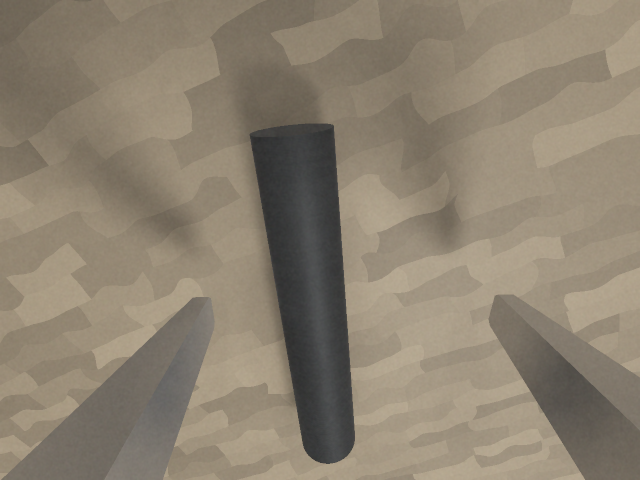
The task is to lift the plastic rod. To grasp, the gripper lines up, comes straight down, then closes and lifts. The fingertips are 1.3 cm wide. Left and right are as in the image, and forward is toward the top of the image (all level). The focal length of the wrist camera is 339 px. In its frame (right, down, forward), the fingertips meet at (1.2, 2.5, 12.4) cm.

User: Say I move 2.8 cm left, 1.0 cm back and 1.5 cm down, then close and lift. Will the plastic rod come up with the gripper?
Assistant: Yes
